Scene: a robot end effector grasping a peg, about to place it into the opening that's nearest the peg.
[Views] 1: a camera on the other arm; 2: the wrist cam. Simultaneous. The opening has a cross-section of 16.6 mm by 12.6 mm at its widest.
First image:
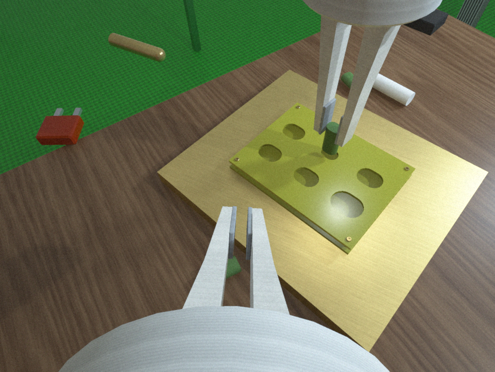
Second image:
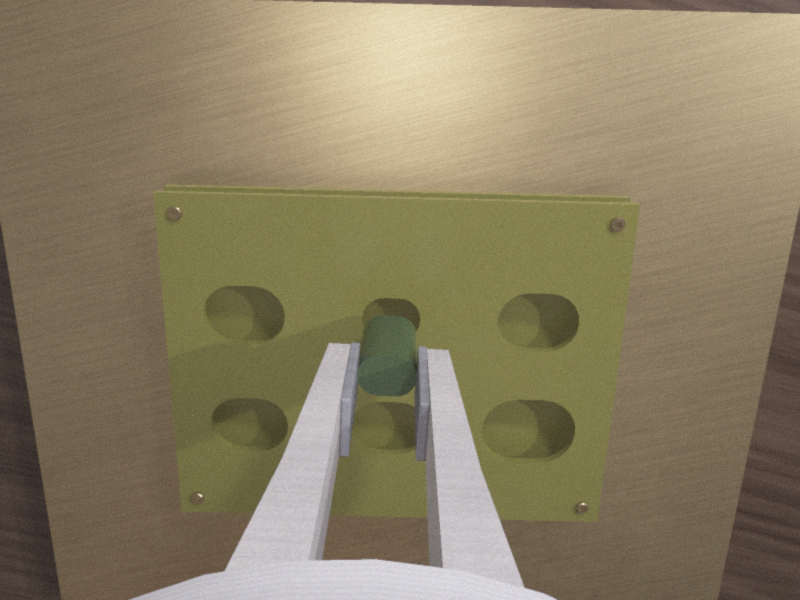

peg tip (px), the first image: (329, 149)
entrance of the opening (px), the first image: (329, 153)
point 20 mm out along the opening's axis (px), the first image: (333, 138)
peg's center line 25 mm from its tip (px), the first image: (334, 129)
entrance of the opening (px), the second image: (391, 319)
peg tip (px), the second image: (389, 333)
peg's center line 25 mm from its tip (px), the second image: (387, 371)
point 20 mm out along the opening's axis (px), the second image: (389, 346)
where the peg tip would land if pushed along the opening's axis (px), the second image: (390, 324)
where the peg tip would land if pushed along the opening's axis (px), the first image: (328, 154)
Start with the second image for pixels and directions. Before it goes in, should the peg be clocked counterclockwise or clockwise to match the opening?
counterclockwise
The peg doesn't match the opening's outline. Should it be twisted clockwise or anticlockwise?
anticlockwise
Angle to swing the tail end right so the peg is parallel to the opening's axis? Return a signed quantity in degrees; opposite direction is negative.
0
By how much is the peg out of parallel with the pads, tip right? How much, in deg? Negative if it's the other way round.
0
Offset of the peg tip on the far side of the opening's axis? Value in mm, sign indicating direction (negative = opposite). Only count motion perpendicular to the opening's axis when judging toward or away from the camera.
+1.6
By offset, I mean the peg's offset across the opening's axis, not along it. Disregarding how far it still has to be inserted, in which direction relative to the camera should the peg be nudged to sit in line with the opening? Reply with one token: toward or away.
toward
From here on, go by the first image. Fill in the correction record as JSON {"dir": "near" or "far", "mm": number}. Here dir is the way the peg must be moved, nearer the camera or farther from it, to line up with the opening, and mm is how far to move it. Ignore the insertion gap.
{"dir": "far", "mm": 1.3}
